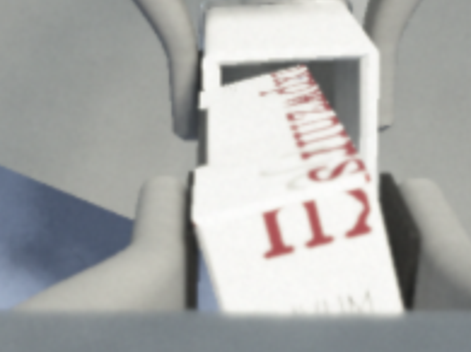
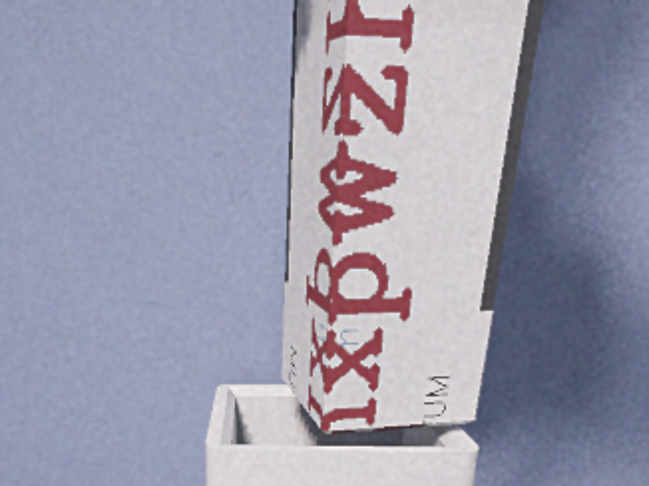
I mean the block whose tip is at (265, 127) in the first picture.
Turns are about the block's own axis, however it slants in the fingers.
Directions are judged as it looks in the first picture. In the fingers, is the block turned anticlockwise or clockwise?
Anticlockwise

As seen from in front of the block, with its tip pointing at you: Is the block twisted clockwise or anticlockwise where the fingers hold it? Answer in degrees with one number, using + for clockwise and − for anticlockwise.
16

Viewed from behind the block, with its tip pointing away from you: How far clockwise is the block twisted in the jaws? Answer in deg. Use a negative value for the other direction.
-16
